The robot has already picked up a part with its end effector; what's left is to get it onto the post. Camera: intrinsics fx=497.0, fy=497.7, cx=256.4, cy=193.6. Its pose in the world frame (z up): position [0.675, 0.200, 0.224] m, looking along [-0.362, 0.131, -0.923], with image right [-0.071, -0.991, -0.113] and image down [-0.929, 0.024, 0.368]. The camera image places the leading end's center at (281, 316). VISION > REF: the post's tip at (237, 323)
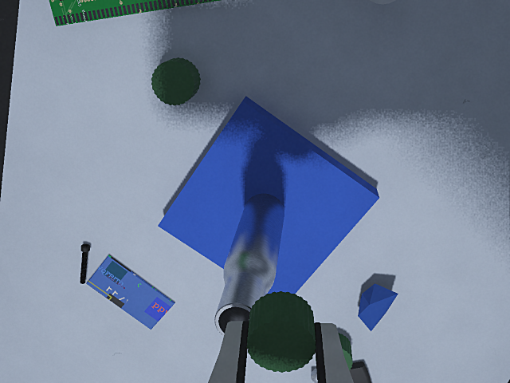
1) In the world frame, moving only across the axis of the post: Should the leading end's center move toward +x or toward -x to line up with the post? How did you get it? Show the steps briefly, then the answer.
Move to the right ≈ -13.0 mm, along [-0.22, -0.98, 0.00]
Move further from the camera ≈ 7.6 mm, along [-0.98, 0.22, 0.00]
x: -13.0 × -0.22 + 7.6 × -0.98 = -4.6 mm
So: -x
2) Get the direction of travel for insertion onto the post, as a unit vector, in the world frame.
[0.00, 0.00, -1.00]
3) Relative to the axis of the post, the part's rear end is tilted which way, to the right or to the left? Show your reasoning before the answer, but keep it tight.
Leading end at (281, 316)
10 mm back along its center line: (281, 341)
If it were straight, that would be at (279, 338)
The difference has a component of 2.7 px to the right
At about 3.58 px/mm, that's 2.7 / 3.58 = 0.8 mm
Its rear end leans asin(0.8 / 10) = 5° that way, so its leading end points to the left
So: right
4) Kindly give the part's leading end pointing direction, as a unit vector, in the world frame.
[0.10, 0.06, -0.99]
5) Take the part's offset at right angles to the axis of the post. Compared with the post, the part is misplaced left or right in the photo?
Right
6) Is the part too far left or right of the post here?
right
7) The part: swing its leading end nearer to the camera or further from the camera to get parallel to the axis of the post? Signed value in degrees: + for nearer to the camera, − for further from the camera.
-5
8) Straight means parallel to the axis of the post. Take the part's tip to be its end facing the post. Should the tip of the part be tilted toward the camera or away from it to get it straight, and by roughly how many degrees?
Away from the camera, 5°
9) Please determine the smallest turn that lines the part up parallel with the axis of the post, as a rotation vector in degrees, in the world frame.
[-3, 6, 0]
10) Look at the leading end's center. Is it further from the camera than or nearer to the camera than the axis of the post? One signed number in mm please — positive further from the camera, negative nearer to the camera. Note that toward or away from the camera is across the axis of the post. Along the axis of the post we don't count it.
-7.6
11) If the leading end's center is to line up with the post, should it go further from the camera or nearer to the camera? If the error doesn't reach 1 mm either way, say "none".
further
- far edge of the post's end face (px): (234, 341)
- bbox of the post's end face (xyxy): [214, 303, 259, 341]
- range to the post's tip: 16.0 cm
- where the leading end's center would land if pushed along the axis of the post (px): (282, 310)
